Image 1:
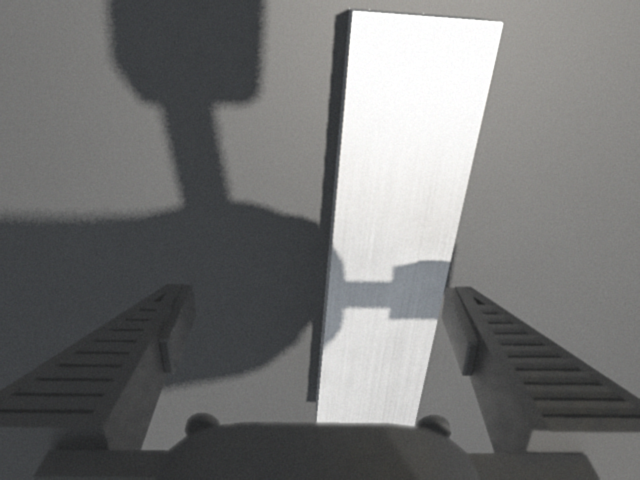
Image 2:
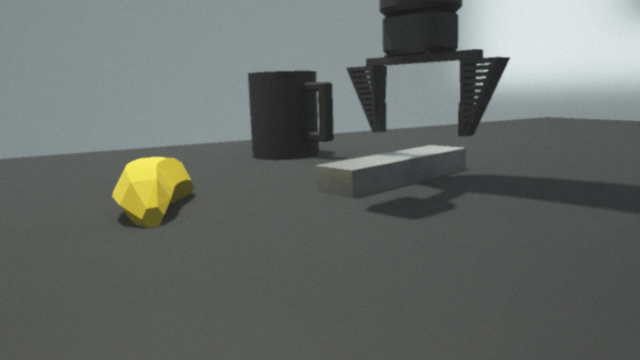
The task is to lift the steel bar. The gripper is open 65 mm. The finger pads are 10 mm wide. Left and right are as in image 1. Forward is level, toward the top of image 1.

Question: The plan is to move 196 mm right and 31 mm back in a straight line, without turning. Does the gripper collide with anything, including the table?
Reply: Yes
